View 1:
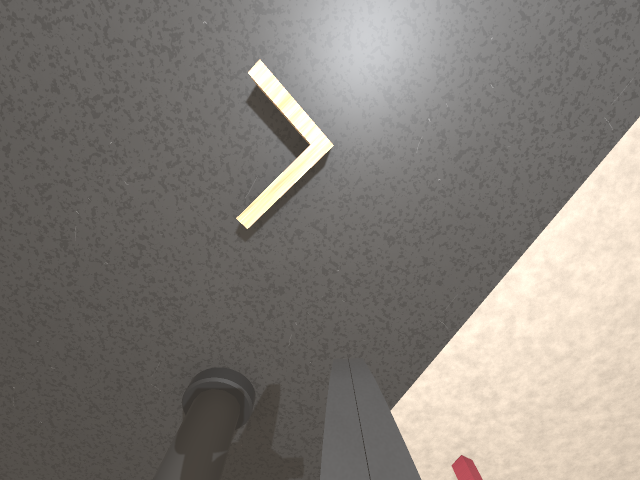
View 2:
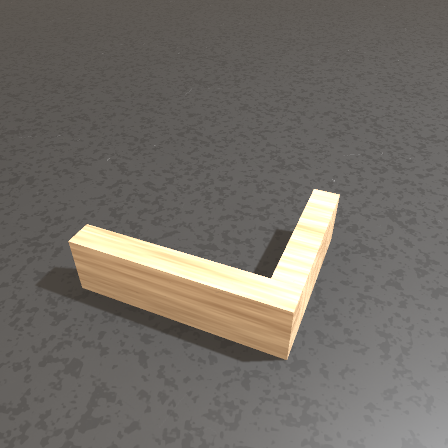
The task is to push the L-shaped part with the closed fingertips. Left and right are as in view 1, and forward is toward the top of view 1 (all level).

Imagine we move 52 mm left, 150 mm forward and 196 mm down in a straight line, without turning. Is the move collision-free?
No.
